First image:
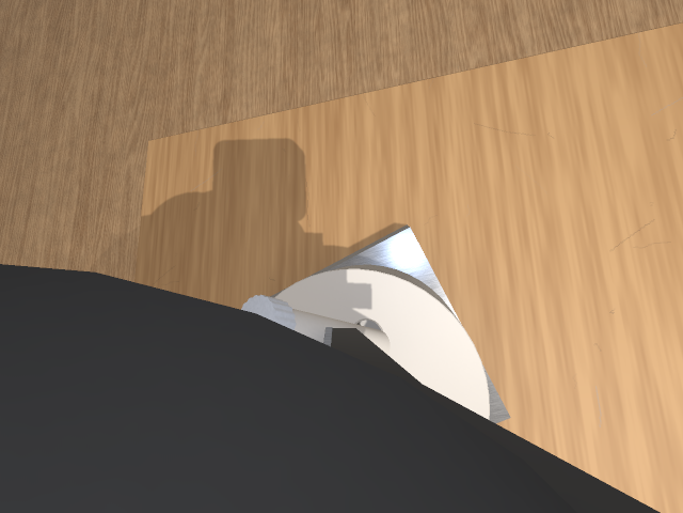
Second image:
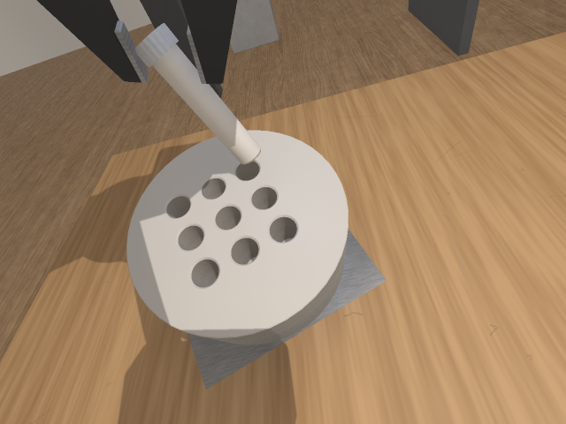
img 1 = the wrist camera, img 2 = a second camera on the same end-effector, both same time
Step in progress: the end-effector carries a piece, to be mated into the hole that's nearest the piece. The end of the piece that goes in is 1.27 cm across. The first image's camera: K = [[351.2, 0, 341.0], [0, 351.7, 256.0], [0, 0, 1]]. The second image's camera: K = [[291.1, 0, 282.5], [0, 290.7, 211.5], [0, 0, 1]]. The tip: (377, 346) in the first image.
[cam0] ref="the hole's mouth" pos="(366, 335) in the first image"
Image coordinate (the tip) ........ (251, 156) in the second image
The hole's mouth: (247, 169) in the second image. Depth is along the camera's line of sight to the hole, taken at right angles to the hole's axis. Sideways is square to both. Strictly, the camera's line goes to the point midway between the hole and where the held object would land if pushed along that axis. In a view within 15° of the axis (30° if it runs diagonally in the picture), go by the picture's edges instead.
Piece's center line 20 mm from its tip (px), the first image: (348, 341)
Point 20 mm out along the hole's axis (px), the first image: (360, 348)
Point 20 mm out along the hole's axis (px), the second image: (236, 145)
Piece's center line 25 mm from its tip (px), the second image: (217, 116)
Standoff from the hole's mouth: 11.6 mm
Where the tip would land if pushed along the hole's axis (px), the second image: (257, 170)
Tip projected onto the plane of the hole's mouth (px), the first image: (379, 338)

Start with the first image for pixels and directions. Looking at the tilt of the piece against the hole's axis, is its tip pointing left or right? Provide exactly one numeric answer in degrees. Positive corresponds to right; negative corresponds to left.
26

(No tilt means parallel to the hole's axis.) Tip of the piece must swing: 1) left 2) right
1

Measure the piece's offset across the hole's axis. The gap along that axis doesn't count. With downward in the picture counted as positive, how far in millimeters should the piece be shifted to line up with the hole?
-1.1 mm

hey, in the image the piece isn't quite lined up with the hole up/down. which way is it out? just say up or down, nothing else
down

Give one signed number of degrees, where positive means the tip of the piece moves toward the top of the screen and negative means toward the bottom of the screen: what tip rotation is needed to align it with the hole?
17

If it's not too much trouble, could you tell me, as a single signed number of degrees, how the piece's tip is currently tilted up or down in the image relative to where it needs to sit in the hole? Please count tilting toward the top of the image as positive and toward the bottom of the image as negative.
-17°
